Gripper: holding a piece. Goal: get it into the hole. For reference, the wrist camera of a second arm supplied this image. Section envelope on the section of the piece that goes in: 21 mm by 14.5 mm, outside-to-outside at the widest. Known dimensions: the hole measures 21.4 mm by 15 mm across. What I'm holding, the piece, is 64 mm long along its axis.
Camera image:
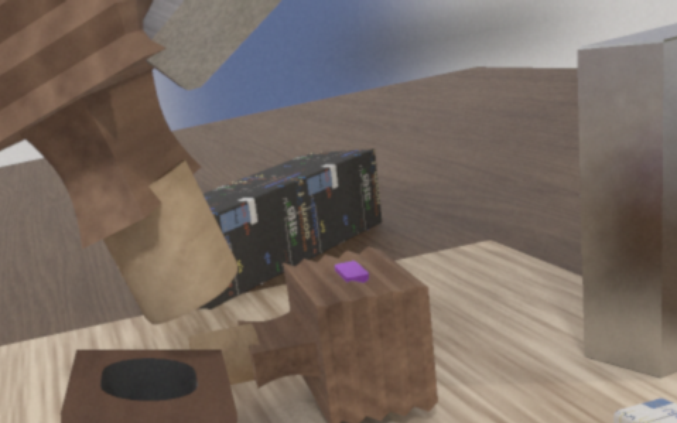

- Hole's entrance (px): (148, 378)
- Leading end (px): (194, 295)
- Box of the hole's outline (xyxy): [100, 358, 197, 400]
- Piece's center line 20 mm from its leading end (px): (135, 181)
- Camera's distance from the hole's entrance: 14.8 cm
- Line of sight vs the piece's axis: 79°
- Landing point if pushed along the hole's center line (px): (193, 365)
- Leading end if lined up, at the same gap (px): (148, 306)
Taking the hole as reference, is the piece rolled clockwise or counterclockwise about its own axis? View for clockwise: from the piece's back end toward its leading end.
Clockwise
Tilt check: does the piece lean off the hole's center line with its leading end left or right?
Right
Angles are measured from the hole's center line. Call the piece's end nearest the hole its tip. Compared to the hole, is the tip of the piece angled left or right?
Right.
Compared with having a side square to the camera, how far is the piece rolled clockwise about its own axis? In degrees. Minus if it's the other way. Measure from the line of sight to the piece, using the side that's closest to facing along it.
+21
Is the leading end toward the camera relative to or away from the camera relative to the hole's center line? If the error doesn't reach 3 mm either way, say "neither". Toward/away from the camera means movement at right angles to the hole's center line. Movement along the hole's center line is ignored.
Away
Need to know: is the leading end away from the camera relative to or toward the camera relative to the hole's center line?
Away
